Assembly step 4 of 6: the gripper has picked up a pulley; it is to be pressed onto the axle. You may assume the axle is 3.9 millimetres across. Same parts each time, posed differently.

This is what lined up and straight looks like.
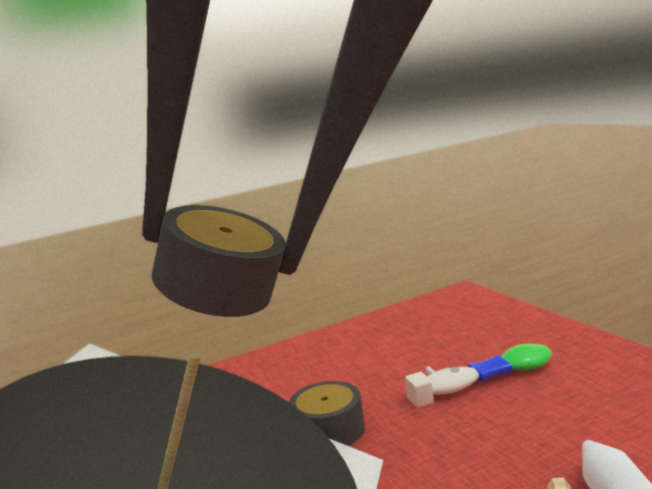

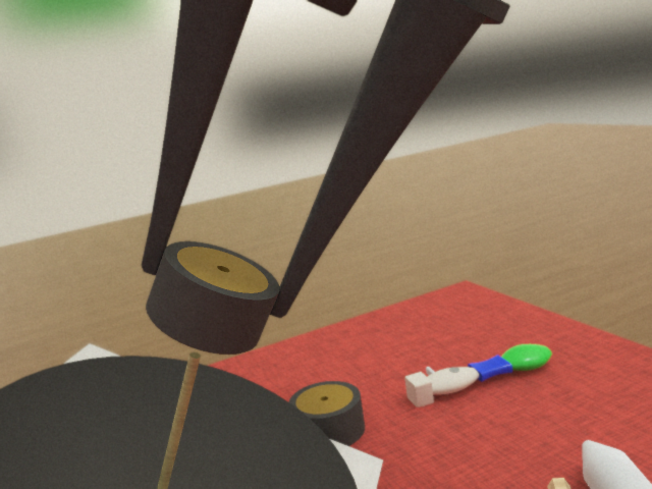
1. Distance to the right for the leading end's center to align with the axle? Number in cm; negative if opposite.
0.0
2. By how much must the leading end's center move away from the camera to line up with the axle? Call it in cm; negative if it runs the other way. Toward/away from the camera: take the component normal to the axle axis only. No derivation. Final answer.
0.0

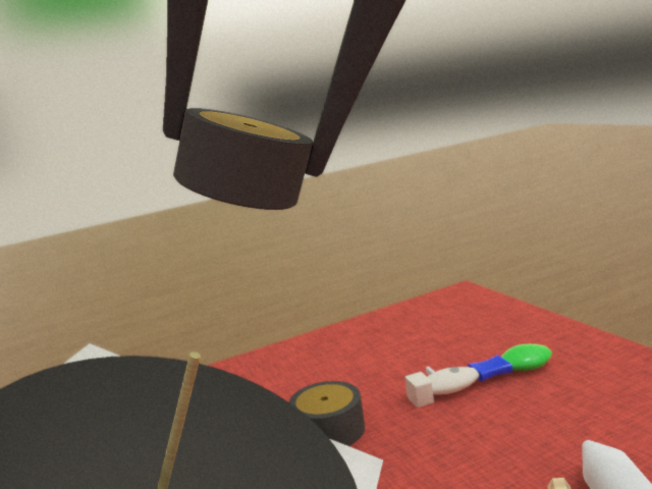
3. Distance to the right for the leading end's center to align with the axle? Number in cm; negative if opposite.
0.0
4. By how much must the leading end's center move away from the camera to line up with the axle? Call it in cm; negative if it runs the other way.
-0.2

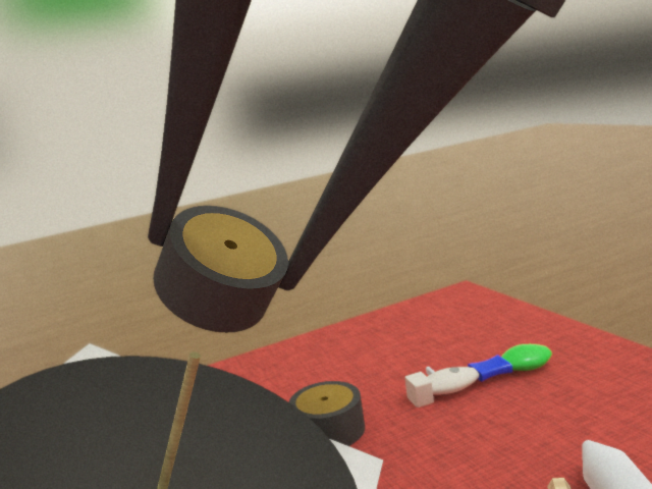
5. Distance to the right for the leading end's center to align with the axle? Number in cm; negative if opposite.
0.0
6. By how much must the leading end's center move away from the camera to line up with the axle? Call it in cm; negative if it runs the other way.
-0.4

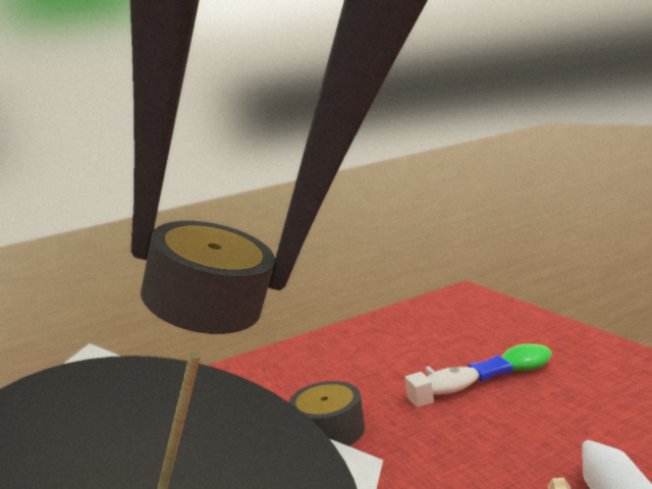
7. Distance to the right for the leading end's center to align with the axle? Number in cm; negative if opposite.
0.2
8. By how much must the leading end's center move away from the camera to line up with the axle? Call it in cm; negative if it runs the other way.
0.2

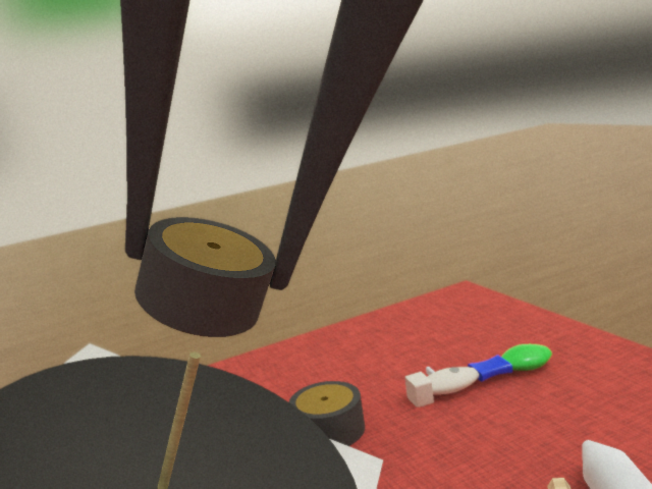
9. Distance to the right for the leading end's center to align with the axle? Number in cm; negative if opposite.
0.3
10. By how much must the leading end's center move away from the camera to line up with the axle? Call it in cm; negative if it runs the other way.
0.9

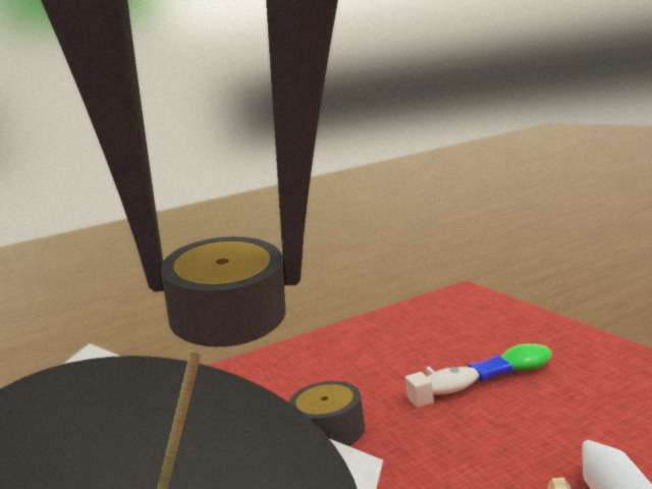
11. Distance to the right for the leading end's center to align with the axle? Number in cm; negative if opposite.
-0.8
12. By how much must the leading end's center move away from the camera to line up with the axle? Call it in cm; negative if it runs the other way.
-0.3

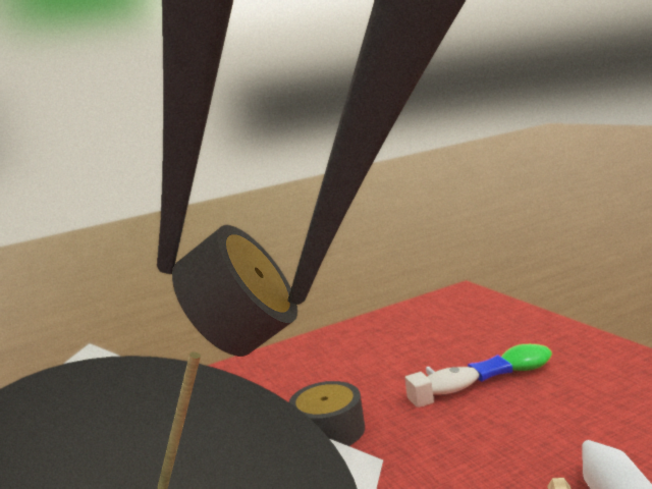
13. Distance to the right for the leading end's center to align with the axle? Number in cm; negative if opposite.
-0.2
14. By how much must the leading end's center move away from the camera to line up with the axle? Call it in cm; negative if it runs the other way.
-0.3
